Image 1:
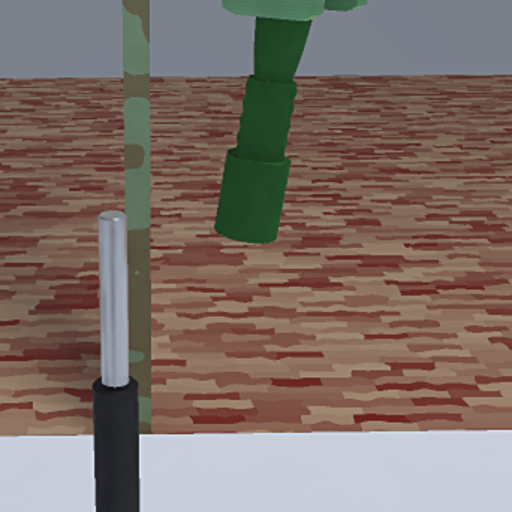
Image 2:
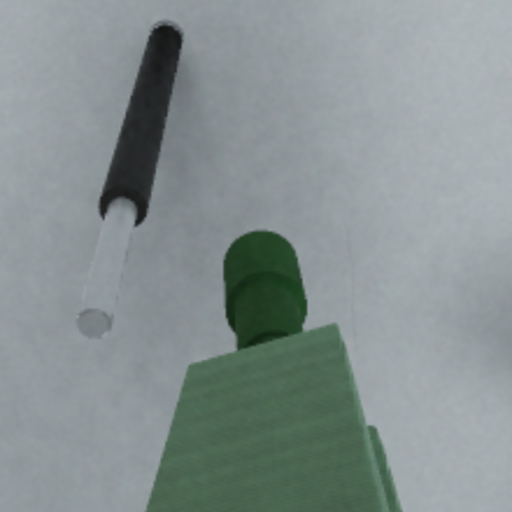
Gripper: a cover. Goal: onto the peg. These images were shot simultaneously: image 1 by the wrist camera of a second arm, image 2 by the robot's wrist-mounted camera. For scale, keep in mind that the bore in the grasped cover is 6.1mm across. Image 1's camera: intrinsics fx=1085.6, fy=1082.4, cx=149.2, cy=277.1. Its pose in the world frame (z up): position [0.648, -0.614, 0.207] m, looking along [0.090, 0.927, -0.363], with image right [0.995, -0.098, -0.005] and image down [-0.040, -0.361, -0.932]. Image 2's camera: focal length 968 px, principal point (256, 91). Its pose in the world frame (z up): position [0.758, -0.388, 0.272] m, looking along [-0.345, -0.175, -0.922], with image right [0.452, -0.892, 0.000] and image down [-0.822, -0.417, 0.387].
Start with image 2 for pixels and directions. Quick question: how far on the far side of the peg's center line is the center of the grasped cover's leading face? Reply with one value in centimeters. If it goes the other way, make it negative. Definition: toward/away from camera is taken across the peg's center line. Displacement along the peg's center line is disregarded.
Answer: -1.62
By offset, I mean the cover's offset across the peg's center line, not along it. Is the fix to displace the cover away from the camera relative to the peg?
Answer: Yes
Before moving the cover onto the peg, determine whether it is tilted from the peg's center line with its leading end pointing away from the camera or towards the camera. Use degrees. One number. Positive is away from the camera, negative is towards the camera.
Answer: 8
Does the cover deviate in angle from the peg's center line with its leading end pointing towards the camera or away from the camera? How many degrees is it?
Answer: Away, 8°
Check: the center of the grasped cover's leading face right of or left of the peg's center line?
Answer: Right
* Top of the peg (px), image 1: (112, 214)
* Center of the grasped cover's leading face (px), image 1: (245, 234)
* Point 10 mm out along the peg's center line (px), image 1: (111, 165)
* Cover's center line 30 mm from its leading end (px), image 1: (274, 73)
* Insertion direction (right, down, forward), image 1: [0.00, 0.93, 0.36]
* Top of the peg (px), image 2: (93, 325)
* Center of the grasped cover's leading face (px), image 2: (260, 264)
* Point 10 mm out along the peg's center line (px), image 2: (83, 364)
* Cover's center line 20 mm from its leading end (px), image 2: (268, 326)
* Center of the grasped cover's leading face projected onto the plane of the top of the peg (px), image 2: (260, 259)
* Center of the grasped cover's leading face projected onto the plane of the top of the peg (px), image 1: (244, 240)
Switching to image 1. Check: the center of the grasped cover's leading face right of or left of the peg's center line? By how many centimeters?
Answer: Right, 2.55 cm
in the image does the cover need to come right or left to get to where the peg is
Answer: left
